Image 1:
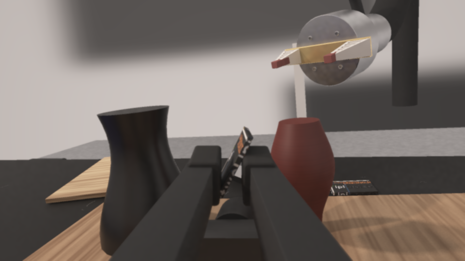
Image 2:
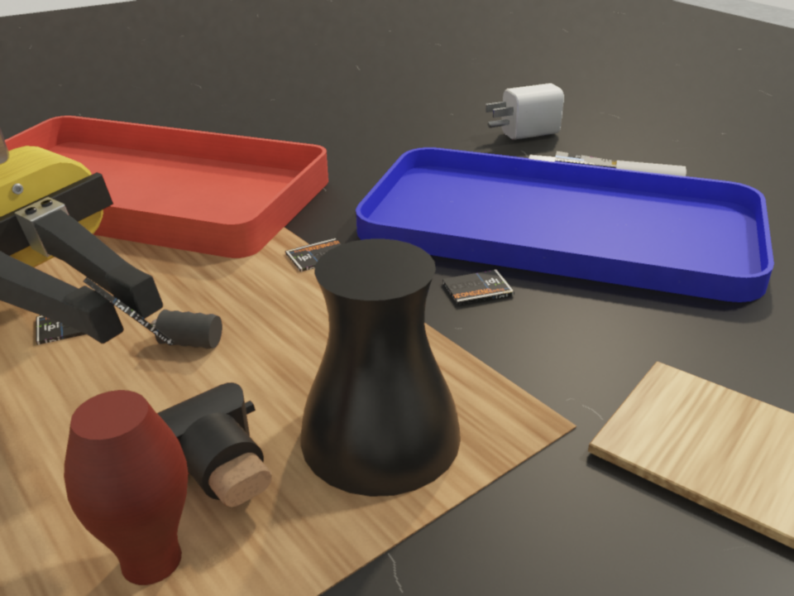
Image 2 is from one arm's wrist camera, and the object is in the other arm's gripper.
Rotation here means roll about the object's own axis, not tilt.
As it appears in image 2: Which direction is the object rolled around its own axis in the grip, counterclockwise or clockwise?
Counterclockwise
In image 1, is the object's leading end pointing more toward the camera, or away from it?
Away
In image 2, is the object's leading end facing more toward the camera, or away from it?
Toward
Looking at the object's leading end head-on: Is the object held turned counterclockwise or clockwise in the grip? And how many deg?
Counterclockwise, 26°
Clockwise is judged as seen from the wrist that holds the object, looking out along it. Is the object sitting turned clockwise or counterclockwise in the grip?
Clockwise
